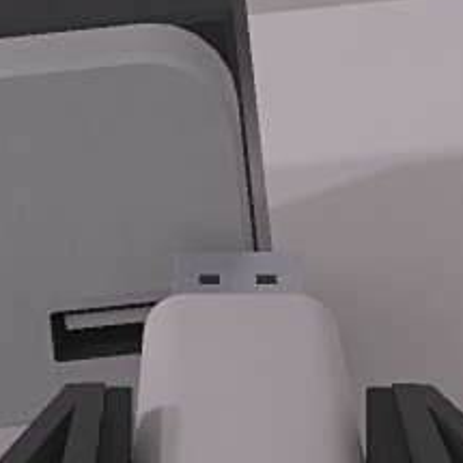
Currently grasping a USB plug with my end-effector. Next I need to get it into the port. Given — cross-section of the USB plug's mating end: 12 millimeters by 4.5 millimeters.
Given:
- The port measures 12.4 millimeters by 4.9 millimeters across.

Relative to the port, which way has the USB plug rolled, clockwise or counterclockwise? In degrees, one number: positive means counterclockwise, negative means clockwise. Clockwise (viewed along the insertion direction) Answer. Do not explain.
-6.1

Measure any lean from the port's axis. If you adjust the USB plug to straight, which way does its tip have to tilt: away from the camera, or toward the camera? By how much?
Away from the camera, 2.1 degrees

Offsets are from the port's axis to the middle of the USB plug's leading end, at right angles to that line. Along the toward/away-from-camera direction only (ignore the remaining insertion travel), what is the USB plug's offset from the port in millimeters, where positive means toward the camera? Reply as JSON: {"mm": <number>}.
{"mm": 6.6}
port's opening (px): (114, 330)
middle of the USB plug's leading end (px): (235, 274)
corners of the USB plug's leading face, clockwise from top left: (173, 251), (297, 251), (297, 297), (173, 297)
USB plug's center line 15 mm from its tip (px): (241, 359)
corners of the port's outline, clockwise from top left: (49, 312), (175, 299), (180, 349), (54, 362)
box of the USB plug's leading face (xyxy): [173, 251, 297, 297]
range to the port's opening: 13.5 cm
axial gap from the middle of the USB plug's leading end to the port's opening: 1.5 mm
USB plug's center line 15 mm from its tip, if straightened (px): (241, 353)
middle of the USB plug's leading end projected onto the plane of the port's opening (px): (235, 267)
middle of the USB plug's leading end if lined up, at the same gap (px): (113, 338)
